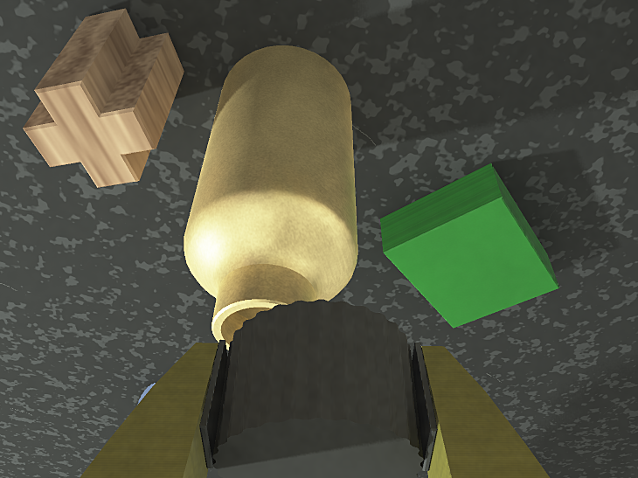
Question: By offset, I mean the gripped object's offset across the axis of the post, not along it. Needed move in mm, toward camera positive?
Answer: -41.3 mm
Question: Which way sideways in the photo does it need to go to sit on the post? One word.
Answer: left
